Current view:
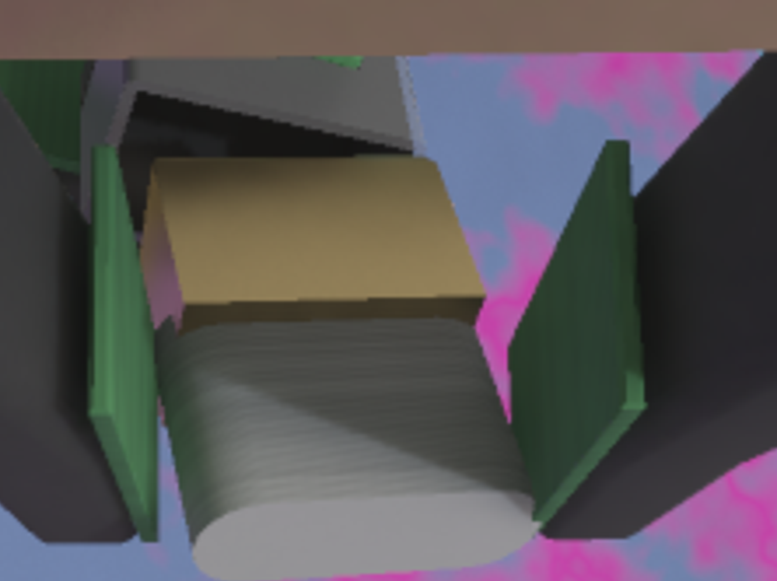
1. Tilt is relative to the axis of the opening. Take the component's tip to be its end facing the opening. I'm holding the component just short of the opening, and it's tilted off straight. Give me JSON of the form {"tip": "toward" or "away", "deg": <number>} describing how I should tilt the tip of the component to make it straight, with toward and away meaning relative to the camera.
{"tip": "away", "deg": 2}

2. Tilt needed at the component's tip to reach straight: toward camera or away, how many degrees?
Away, 2°

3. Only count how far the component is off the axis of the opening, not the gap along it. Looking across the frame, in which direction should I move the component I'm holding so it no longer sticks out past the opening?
To the left.

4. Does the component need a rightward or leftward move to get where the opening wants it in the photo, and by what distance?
Leftward, 2.4 mm

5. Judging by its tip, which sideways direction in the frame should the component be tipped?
Right

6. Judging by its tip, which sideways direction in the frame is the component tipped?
Left

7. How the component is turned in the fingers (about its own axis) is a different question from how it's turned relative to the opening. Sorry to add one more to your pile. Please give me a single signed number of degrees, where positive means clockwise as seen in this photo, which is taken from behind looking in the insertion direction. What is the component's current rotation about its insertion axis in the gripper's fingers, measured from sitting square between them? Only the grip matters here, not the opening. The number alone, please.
10

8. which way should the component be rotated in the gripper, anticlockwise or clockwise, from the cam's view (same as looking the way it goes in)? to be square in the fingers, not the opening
anticlockwise

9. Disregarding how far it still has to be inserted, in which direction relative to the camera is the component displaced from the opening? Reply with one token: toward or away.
toward

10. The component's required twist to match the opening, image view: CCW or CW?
CW

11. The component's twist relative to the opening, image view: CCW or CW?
CCW
